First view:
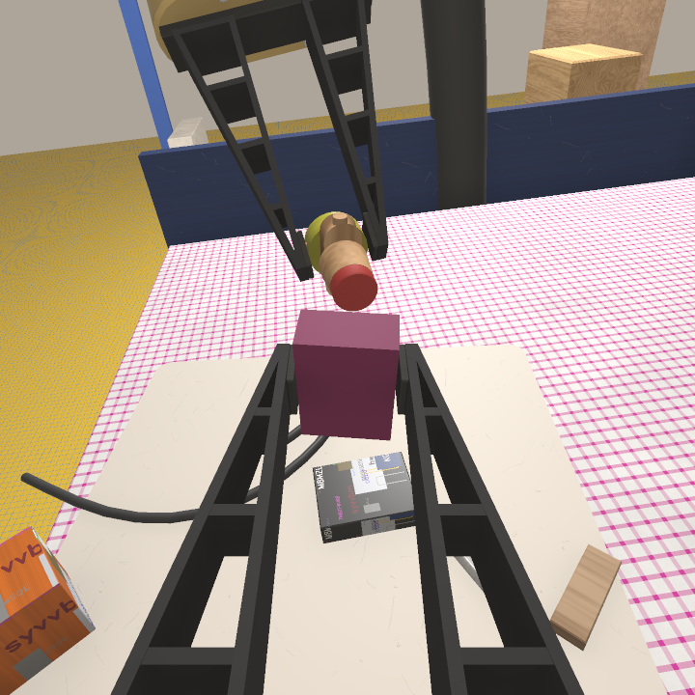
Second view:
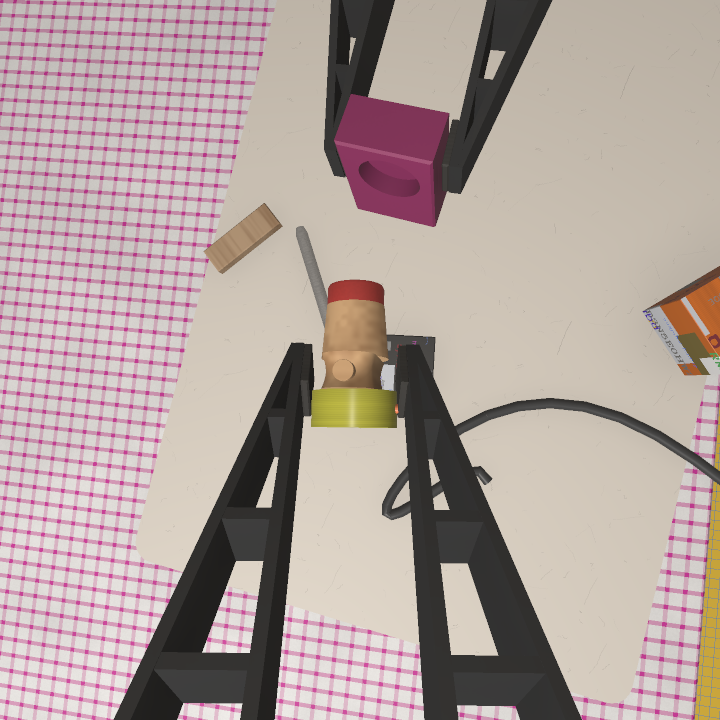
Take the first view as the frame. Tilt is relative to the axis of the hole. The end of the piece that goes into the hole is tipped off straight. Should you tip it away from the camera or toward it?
away

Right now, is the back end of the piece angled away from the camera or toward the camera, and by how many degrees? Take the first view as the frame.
Away from the camera, 5 degrees

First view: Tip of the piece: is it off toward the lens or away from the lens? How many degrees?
Toward the lens, 5°

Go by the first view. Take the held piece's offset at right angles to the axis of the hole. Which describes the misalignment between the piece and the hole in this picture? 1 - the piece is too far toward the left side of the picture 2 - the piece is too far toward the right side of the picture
2

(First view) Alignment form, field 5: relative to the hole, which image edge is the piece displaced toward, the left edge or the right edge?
Right edge

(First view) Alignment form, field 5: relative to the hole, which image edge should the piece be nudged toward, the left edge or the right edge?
Left edge

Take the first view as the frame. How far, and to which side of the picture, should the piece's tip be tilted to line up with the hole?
17° to the left

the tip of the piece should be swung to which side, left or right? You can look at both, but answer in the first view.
left

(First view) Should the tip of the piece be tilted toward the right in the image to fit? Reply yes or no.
no

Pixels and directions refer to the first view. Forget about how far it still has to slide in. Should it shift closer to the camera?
Yes
